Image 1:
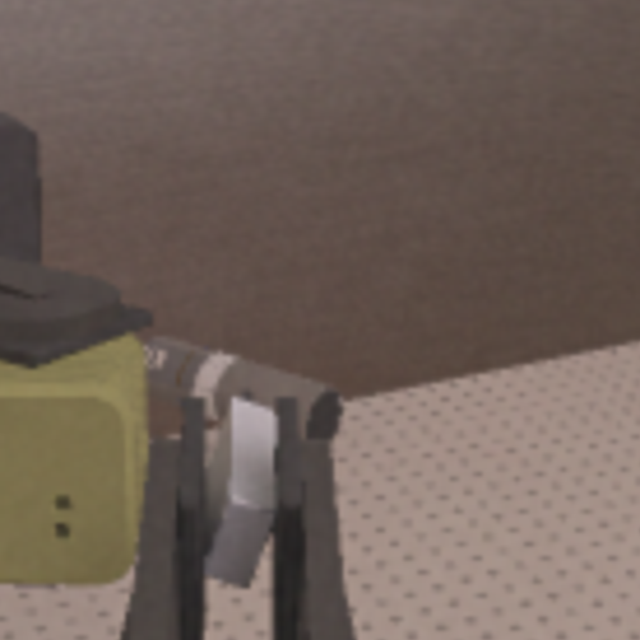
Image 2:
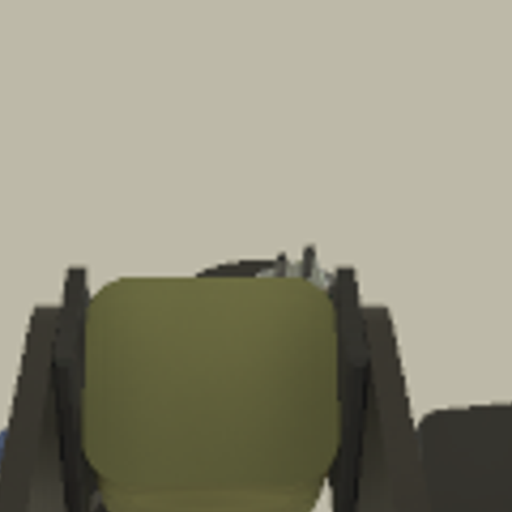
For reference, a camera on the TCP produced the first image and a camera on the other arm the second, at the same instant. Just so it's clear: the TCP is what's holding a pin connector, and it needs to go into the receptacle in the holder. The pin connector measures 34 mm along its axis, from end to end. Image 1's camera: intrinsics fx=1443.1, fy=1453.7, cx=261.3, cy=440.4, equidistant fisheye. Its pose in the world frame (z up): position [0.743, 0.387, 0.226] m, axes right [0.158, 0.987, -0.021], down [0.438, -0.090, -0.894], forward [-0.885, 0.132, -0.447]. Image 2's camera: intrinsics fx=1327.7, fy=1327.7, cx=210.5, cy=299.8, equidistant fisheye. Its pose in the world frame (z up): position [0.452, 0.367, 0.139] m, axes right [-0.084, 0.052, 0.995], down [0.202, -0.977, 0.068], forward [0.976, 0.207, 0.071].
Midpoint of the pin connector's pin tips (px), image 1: (241, 409)
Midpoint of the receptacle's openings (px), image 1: (62, 518)
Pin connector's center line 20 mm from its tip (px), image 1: (240, 481)
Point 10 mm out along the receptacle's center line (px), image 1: (51, 557)
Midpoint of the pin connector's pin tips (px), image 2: (296, 253)
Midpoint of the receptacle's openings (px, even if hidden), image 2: (181, 417)
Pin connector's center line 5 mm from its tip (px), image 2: (293, 269)
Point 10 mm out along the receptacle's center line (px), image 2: (183, 439)
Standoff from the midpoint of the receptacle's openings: 0.1 mm
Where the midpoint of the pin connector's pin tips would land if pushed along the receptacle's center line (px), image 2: (296, 252)
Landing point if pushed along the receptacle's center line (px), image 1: (241, 408)
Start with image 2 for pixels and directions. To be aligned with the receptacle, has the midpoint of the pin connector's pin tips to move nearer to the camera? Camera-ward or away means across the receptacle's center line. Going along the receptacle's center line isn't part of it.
Yes
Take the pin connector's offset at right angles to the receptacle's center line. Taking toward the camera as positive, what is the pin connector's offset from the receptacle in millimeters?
-20.9 mm
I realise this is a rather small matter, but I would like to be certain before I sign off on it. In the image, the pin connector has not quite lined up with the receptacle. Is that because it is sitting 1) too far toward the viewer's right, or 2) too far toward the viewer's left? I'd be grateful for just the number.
1
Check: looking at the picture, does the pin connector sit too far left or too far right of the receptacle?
Too far right
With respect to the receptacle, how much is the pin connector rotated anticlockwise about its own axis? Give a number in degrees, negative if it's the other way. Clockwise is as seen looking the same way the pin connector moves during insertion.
-19
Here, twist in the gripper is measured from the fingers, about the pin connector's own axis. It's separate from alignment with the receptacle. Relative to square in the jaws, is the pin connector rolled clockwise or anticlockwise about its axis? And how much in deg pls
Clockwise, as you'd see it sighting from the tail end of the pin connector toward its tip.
Clockwise, 19°
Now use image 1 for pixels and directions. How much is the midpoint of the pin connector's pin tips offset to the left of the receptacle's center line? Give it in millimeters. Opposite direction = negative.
-17.6
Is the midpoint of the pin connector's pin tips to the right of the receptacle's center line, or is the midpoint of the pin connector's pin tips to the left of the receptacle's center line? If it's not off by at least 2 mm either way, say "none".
Right
